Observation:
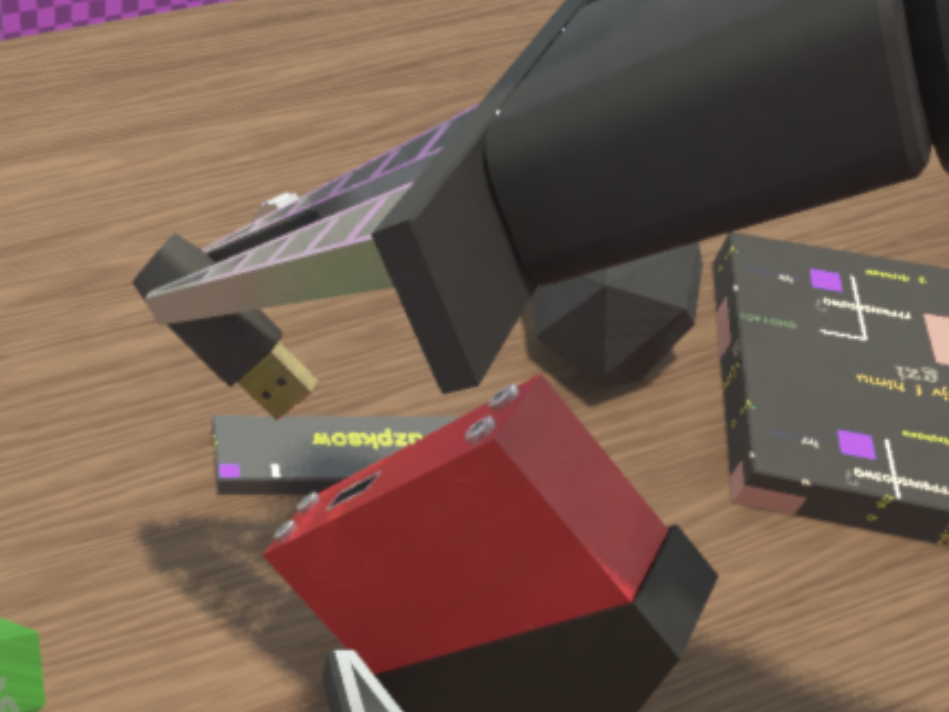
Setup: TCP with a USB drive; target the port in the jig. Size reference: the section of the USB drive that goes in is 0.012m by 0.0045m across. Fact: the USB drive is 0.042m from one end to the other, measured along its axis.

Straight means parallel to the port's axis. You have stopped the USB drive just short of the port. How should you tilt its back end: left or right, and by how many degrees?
Right, 4°
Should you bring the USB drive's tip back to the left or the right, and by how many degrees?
The left, 4°
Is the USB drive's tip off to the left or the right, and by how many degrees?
The right, 4°
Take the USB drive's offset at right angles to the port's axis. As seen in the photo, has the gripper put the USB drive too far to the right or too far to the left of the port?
It has put it too far to the right.
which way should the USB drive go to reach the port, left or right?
left
